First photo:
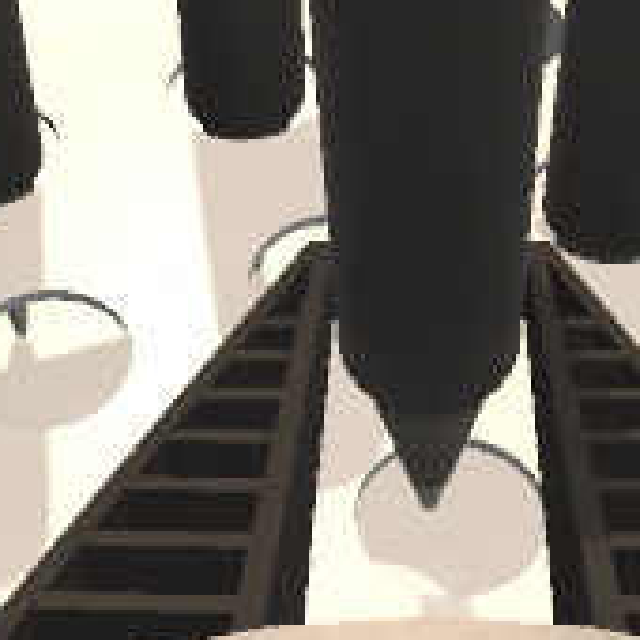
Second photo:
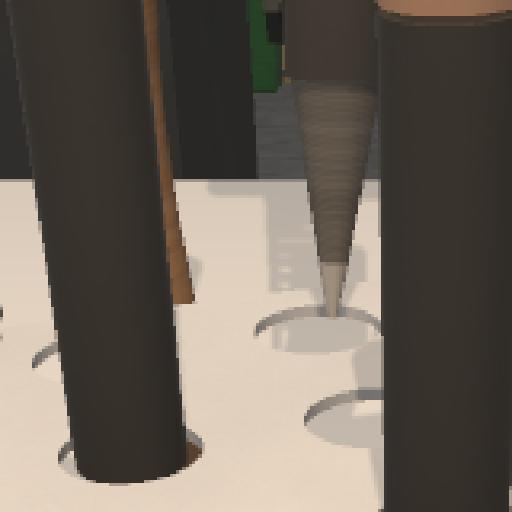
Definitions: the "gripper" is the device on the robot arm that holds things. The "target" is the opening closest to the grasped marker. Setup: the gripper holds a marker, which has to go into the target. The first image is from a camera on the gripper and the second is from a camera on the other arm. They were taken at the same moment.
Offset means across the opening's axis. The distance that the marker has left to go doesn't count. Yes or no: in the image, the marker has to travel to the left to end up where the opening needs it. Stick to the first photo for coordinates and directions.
No
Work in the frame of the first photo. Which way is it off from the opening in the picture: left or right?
Left
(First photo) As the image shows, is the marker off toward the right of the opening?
No
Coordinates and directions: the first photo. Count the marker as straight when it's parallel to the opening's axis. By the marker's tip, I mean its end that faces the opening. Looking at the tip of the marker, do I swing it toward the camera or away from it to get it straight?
Toward
